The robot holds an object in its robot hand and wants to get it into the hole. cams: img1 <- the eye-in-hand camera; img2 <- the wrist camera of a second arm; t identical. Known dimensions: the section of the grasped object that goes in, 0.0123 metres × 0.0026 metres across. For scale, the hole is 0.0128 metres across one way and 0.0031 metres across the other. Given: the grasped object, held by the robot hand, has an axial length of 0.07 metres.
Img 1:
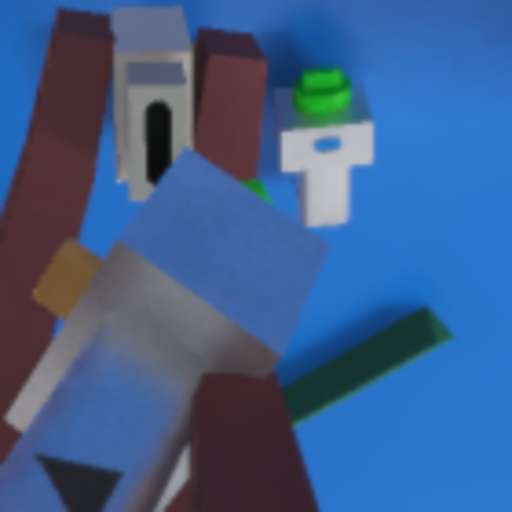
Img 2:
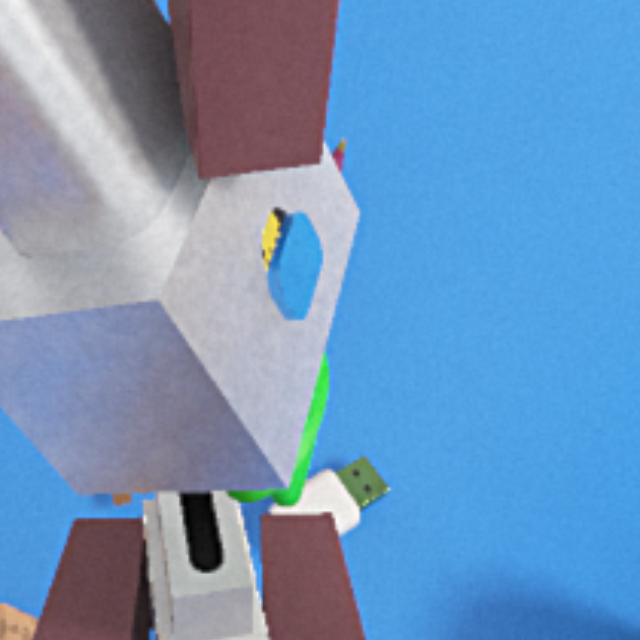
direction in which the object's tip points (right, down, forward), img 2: [0.42, 0.75, 0.52]
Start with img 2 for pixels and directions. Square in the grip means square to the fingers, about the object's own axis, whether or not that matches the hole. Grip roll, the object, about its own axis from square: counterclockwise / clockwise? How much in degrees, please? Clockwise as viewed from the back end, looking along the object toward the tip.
28° clockwise
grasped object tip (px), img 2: (300, 453)
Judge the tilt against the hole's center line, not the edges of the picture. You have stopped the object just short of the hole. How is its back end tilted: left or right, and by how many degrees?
Left, 25°
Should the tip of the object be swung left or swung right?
It should be swung left.
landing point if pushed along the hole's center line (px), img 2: (297, 536)
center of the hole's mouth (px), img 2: (200, 519)
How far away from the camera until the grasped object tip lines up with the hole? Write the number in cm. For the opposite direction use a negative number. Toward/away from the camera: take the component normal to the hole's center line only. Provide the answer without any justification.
+0.2
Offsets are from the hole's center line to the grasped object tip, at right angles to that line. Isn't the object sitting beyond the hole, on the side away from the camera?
No
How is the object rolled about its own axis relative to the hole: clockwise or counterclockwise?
clockwise
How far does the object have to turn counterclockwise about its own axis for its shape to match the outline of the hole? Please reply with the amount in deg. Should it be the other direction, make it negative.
+28
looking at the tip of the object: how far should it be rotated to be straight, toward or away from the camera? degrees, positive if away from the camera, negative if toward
-5°
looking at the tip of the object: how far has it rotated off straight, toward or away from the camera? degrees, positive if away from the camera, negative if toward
+5°
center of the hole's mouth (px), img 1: (158, 143)
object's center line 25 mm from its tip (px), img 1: (170, 326)
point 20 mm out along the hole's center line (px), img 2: (195, 371)
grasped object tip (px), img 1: (238, 212)
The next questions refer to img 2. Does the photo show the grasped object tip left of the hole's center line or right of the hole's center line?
right
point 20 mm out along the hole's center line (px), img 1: (171, 225)
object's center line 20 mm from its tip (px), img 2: (208, 312)
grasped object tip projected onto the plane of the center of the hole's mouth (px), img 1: (226, 166)
